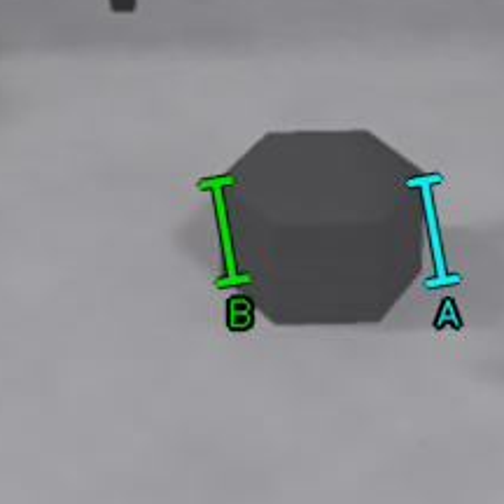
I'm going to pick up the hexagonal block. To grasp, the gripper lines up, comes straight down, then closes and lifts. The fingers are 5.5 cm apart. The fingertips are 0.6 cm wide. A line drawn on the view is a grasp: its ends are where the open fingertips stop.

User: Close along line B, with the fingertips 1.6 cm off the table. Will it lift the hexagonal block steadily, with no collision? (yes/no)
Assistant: no
